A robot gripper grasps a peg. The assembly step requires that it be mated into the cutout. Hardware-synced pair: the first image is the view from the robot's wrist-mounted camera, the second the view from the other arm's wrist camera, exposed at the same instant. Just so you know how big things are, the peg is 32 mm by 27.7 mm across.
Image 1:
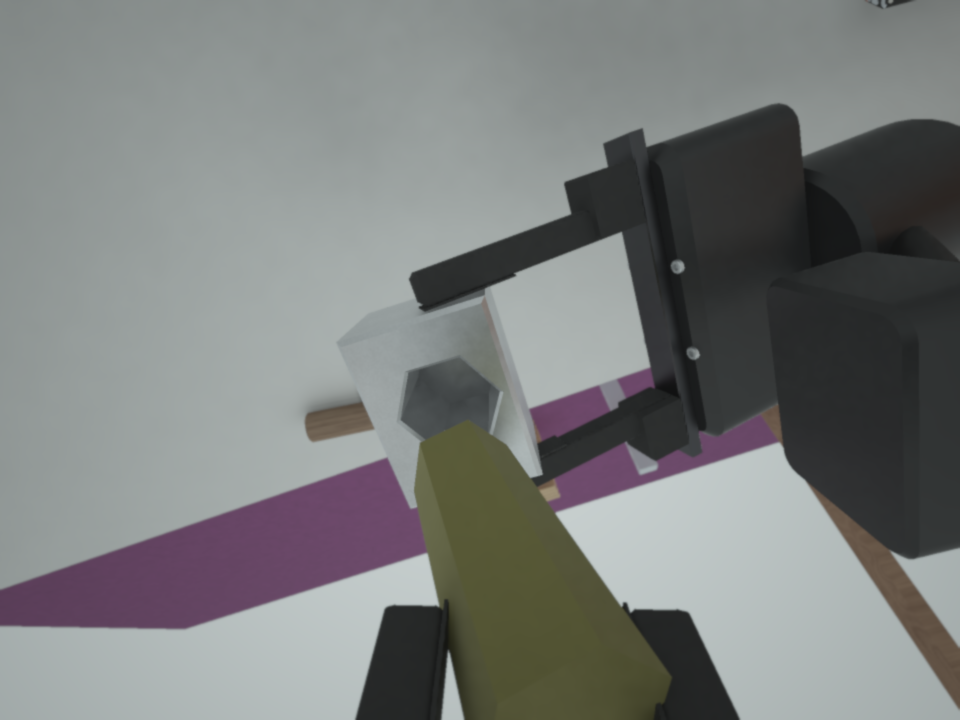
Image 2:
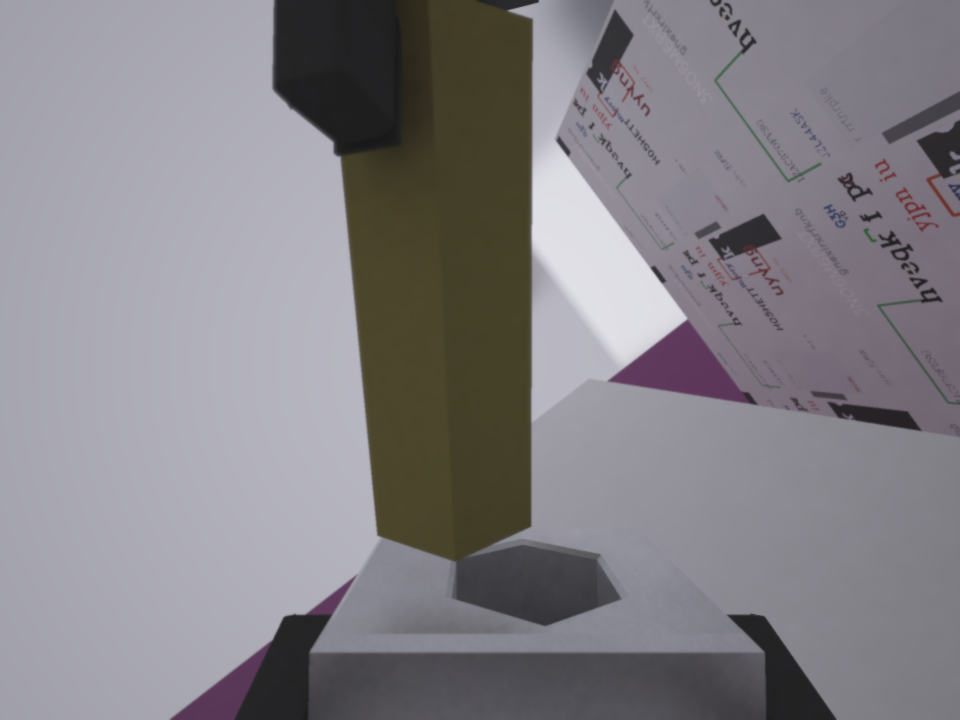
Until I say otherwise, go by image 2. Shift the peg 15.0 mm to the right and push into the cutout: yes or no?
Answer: No. Tilt the peg's back end 17 degrees away from the viewer, pivoting on its tip. Roll it 3 degrees clockwise, as seen from its back end. Then make that move, and slide it straight in.
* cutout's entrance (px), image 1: (449, 407)
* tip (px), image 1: (460, 467)
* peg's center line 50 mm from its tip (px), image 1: (513, 584)
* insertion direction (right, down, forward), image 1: [0.03, -0.34, 0.94]
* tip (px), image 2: (454, 506)
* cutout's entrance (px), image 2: (531, 573)
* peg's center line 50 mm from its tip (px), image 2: (442, 244)
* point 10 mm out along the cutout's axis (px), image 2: (531, 521)
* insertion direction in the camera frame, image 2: [0.00, 1.00, -0.04]
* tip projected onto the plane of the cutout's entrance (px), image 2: (454, 572)
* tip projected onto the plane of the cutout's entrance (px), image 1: (463, 445)
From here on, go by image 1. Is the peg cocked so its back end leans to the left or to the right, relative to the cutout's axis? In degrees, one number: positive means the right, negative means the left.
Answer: 16
